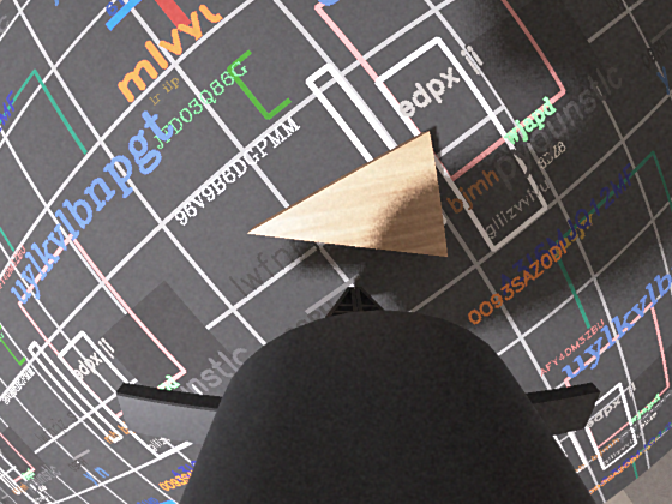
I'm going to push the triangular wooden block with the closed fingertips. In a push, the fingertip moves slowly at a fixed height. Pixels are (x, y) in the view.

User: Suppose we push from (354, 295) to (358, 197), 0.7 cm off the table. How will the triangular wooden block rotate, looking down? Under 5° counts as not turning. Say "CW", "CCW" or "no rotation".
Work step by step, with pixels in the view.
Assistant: In the view, it goes mostly up.
The center of mass is at (374, 205).
The push's line passes left of the center of mass.
Pushing up, left of the center of mass, turns it clockwise.
Answer: CW
